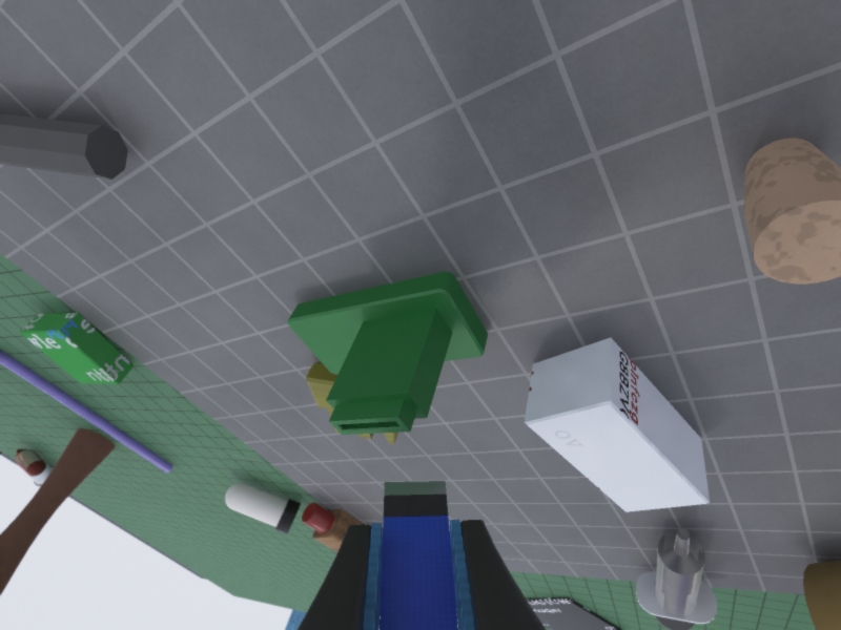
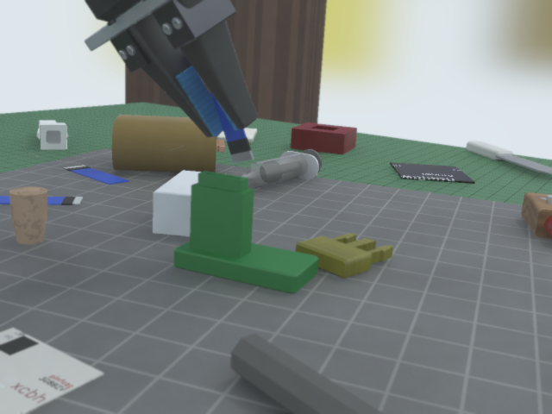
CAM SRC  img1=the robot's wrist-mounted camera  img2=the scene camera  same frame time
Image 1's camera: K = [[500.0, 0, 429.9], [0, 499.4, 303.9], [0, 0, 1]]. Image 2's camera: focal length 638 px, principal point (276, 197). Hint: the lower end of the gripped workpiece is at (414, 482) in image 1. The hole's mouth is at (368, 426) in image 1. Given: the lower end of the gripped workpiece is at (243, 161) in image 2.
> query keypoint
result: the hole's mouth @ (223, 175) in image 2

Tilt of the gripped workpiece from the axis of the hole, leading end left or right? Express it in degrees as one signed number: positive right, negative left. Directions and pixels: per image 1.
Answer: -14
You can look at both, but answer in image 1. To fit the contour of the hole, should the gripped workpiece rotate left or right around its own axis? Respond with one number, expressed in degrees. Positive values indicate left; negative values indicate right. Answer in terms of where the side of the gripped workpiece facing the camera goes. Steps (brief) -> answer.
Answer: Across its leading end, its midline runs from (384, 483) to (445, 482)
Matched to the hole, that would run from (388, 492) to (442, 472)
So it's rolled about 28° right
=> 28
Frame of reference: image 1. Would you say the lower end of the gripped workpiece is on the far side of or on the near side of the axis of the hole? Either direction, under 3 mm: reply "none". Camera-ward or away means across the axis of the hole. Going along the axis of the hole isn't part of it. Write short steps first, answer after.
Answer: Image 1: leading end at (414, 482), hole at (368, 426)
Image 2: leading end at (243, 161), hole at (223, 175)
Let g be the gap along the axis, d the offset away from image 1's camera, and s the offset to the right in image 1
s ≈ 15.5 mm
In image 1 it looks 9.1 mm out along the axis: 0.89 g + 0.45 d - 0.03 s = 9.1
In image 2 it looks 8.9 mm across the axis (right is positive): 0.92 d - 0.39 s = 8.9
Solving: g = 2.5 mm, d = 16.2 mm
=> Far side
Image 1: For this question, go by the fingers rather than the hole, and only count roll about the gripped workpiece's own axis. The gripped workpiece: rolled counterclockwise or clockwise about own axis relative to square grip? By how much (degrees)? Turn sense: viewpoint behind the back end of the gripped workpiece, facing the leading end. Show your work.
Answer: Across its leading end, its midline runs from (384, 483) to (445, 482)
Square in the fingers, that would run from (384, 483) to (445, 481)
So it's rolled about 2° clockwise
=> 2 degrees clockwise
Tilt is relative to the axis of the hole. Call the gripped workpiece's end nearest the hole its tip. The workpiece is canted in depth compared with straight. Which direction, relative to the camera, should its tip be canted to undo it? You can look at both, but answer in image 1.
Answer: Toward the camera
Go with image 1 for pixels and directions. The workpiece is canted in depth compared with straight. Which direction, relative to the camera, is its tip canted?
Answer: Away from the camera
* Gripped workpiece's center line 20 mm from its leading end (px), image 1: (416, 556)
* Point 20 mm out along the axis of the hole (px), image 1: (337, 507)
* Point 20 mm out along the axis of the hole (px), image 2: (225, 128)
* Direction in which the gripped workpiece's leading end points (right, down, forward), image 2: [0.30, 0.94, 0.15]
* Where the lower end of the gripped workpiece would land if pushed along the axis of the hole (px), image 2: (243, 166)
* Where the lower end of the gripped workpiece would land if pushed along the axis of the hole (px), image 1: (417, 473)
